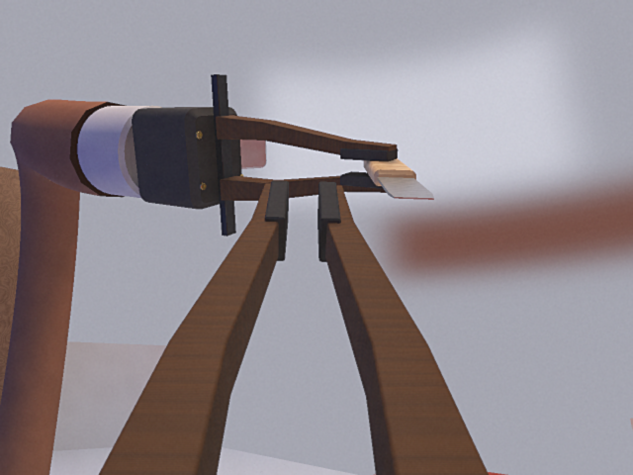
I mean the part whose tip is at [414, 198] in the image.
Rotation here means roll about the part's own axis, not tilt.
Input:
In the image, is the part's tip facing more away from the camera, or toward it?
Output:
toward
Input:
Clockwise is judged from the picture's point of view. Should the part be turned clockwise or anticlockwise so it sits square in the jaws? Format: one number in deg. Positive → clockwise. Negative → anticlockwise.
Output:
-3
